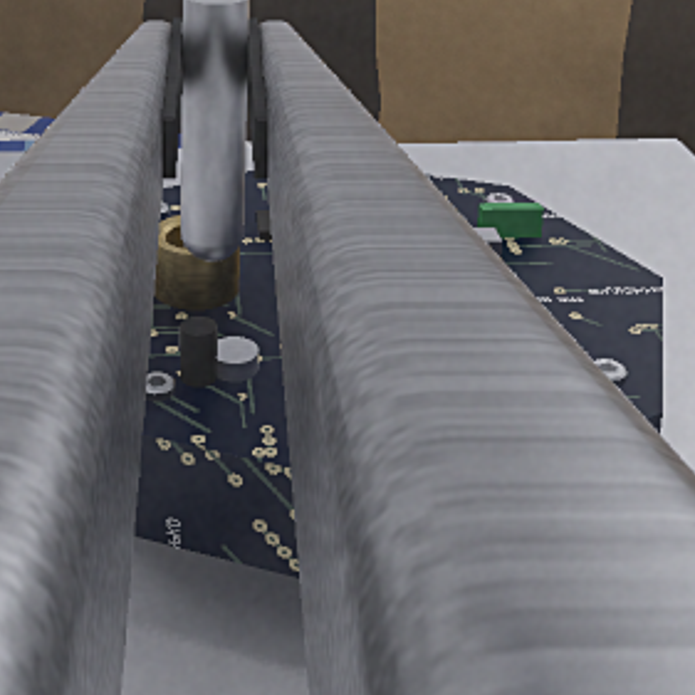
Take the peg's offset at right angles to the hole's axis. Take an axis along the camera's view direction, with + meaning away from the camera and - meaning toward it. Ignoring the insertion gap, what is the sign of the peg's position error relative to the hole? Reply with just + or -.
-
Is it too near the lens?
Yes
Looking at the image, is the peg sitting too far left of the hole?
No
